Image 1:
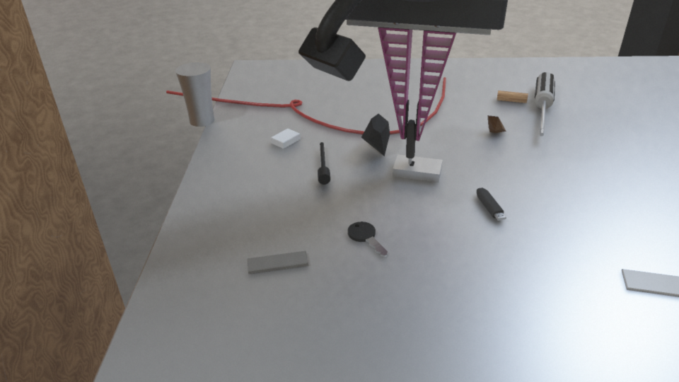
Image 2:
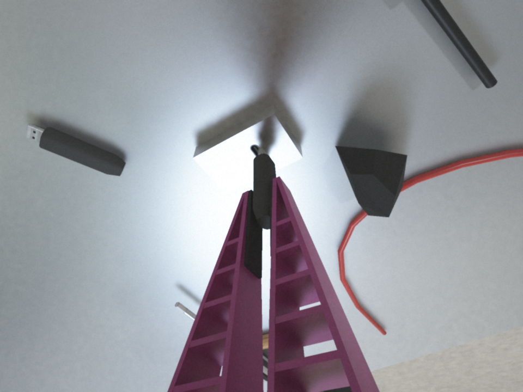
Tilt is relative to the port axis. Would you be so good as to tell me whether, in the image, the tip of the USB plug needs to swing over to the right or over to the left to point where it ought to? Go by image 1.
It needs to swing 2° over to the left.

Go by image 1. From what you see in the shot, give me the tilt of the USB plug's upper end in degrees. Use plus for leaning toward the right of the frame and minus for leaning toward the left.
-2°

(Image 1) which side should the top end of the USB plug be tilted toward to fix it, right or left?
right

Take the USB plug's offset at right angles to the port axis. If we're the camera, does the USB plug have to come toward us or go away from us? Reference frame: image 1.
toward us

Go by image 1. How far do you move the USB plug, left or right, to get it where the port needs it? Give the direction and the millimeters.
1.9 mm right

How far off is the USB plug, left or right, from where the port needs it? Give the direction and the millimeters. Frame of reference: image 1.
1.9 mm left
